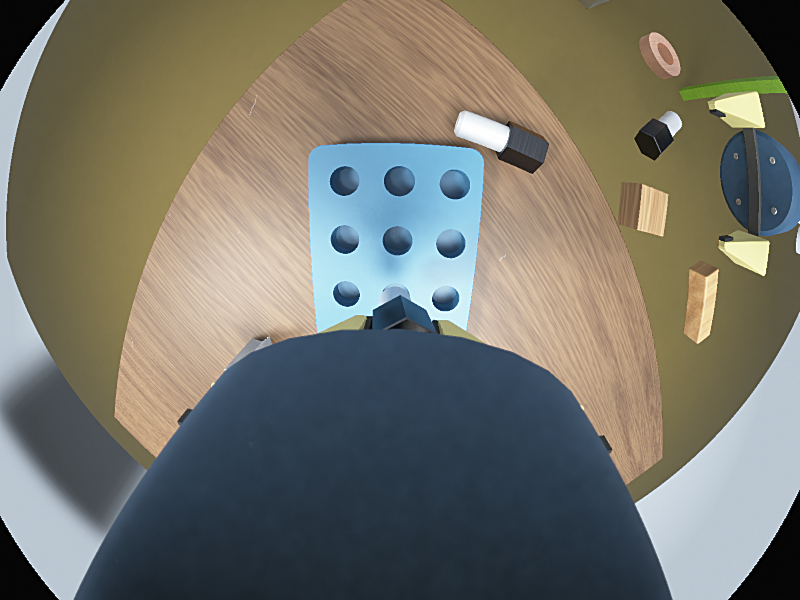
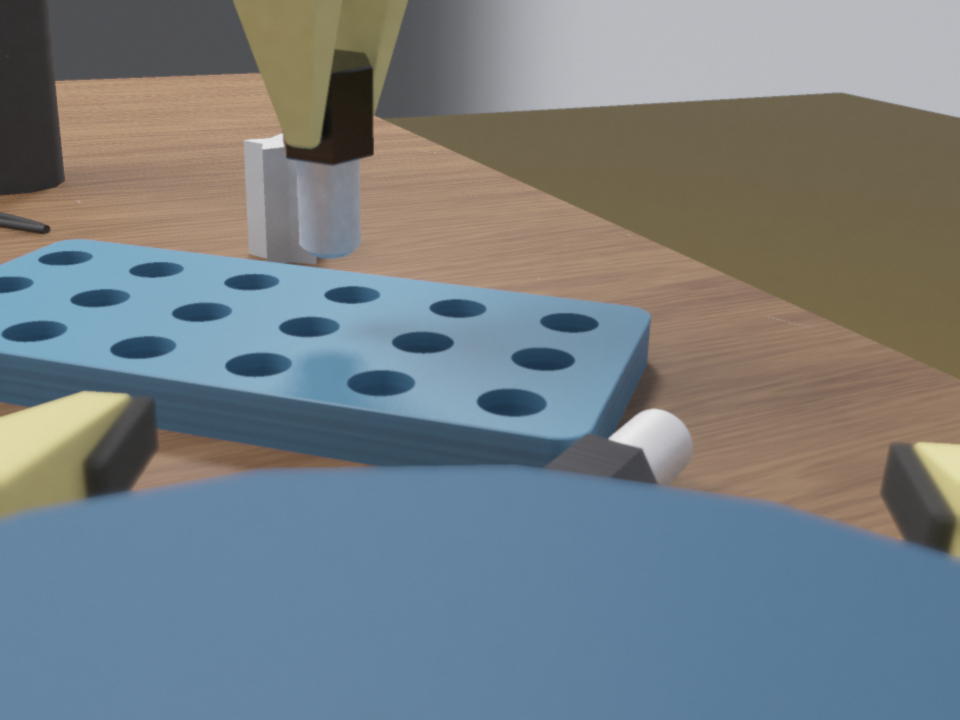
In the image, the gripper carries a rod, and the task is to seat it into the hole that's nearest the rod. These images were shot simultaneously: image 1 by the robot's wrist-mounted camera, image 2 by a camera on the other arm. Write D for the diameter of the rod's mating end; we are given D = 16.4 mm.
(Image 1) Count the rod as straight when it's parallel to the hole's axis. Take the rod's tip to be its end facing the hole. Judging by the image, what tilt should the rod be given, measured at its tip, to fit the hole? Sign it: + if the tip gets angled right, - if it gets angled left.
7°

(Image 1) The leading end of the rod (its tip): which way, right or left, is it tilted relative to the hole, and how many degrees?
Left, 7°

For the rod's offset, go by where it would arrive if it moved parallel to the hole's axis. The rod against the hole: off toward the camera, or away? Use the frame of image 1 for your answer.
toward the camera

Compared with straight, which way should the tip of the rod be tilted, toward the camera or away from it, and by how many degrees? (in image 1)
Toward the camera, 4°

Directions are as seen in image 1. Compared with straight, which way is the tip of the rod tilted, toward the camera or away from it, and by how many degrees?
Away from the camera, 4°
